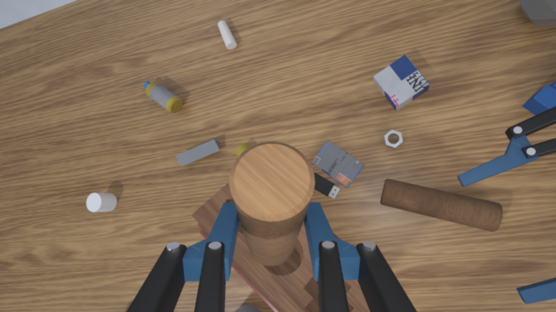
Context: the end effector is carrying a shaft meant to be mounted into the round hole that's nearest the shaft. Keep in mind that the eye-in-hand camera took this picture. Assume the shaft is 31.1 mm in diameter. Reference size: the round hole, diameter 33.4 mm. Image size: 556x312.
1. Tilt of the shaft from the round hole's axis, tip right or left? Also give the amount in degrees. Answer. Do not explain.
0°
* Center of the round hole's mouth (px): [281, 253]
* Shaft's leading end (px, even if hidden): [271, 242]

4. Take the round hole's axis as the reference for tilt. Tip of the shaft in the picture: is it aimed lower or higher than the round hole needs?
higher

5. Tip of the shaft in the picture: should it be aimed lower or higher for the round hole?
lower
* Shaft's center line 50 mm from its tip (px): [271, 223]

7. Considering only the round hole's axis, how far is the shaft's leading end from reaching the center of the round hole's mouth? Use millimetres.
Unclear when looking along the axis: roughly 22 to 51 mm. A look from the side would help.
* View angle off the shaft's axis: 11°

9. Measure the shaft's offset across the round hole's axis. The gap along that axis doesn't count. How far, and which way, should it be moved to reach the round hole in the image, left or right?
7.9 mm right
